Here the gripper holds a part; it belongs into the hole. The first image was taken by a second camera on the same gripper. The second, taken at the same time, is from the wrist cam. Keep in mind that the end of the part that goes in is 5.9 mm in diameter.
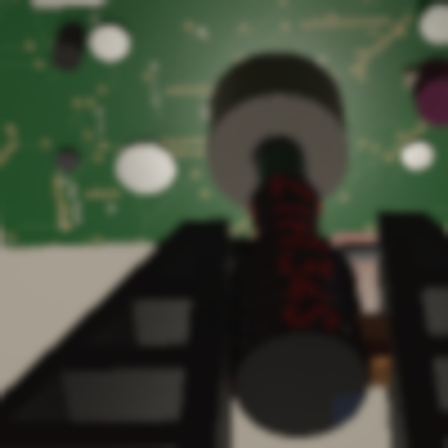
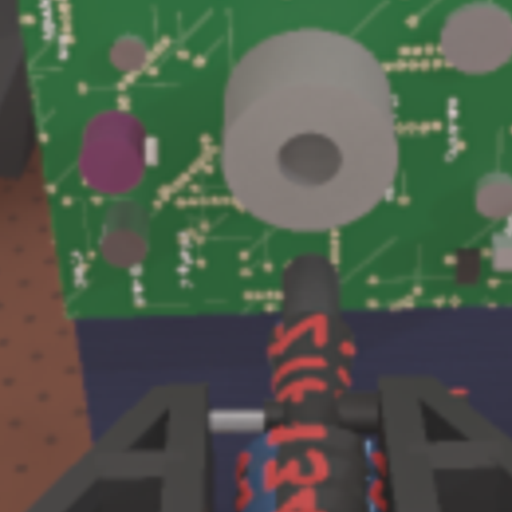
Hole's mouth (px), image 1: (278, 157)
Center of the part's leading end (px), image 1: (280, 160)
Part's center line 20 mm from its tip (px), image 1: (289, 251)
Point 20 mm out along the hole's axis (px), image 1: (282, 251)
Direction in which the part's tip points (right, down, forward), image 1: [0.04, -0.43, 0.90]
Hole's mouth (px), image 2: (309, 159)
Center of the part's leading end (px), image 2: (311, 270)
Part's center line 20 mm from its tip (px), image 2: (311, 414)
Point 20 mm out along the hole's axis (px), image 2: (314, 275)
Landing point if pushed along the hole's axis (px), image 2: (308, 210)
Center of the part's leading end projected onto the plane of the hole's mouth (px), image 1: (278, 113)
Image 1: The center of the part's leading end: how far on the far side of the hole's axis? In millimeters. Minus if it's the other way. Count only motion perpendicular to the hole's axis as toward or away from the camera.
-6.4
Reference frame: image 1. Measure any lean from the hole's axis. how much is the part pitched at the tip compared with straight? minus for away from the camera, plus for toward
-4°
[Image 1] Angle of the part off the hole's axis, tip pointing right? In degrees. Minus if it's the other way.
-1
